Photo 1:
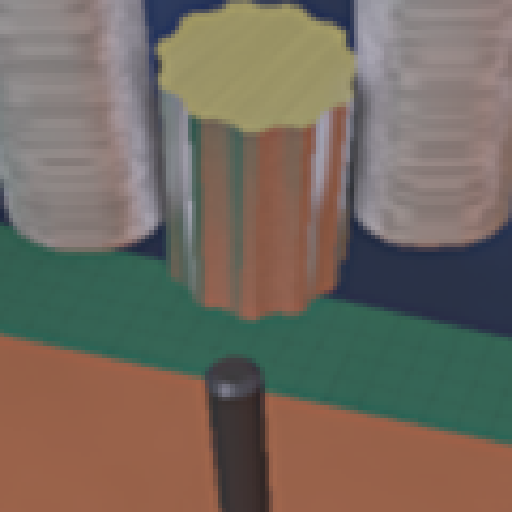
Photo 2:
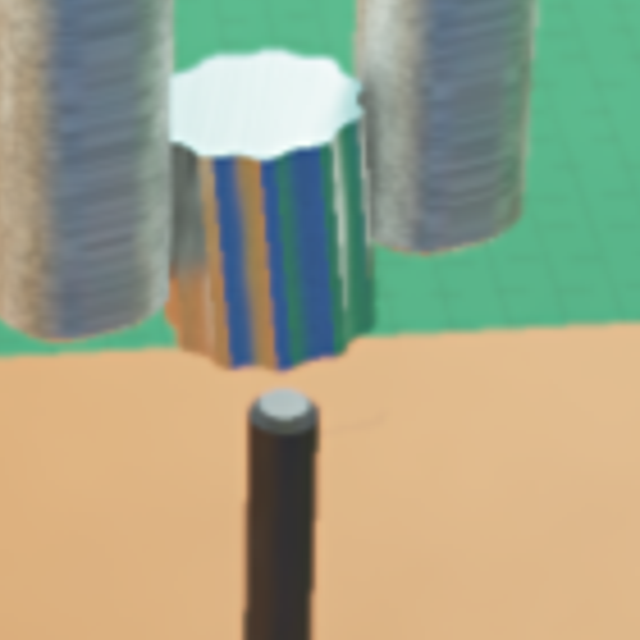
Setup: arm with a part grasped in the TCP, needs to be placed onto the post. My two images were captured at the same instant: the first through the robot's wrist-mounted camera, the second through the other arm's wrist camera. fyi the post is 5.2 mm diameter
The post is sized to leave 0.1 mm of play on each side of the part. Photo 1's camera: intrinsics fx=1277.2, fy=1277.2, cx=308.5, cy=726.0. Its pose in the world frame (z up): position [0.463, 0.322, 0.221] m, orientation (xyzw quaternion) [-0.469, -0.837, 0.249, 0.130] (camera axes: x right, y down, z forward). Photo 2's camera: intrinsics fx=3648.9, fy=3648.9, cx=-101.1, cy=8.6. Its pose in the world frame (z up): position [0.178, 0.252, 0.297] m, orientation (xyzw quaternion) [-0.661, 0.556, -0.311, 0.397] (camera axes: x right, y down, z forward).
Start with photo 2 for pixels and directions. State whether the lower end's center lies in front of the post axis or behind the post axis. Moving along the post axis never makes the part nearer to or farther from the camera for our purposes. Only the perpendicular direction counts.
in front
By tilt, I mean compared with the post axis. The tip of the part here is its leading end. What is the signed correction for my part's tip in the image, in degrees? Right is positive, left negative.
-5.2°
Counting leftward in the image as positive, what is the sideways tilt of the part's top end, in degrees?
5.2°
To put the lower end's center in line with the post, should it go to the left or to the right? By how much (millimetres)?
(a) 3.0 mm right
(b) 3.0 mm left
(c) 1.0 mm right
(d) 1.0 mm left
c
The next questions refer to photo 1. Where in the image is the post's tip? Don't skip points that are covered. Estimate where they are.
(233, 369)
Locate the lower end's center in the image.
(255, 254)
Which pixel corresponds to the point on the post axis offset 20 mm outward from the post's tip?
(215, 162)
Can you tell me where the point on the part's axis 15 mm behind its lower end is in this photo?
(258, 87)
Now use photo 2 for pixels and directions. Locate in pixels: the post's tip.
(284, 403)
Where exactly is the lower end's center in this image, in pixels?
(272, 314)
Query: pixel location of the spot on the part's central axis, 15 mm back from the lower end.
(257, 126)
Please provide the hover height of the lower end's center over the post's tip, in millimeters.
9.9 mm
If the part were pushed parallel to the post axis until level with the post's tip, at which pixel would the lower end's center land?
(269, 430)
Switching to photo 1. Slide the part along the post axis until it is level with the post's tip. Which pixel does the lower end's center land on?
(261, 349)
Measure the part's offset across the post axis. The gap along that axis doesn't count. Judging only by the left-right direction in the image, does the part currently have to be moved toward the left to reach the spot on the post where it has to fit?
Yes
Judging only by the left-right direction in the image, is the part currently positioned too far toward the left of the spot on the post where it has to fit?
No
